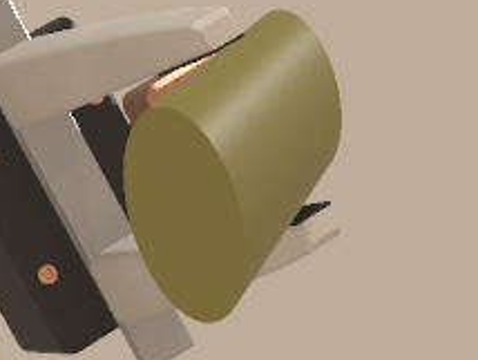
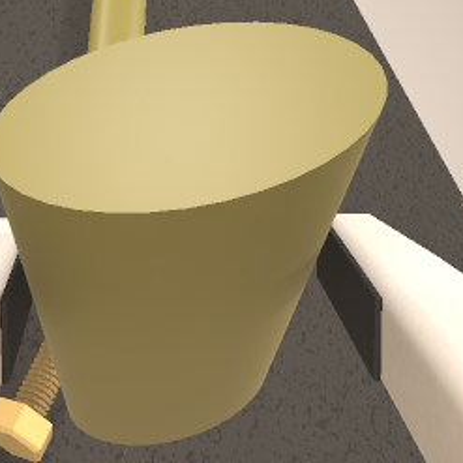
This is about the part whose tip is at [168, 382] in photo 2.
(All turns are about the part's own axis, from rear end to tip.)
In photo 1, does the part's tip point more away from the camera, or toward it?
toward
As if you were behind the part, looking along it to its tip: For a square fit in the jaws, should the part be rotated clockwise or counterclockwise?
clockwise
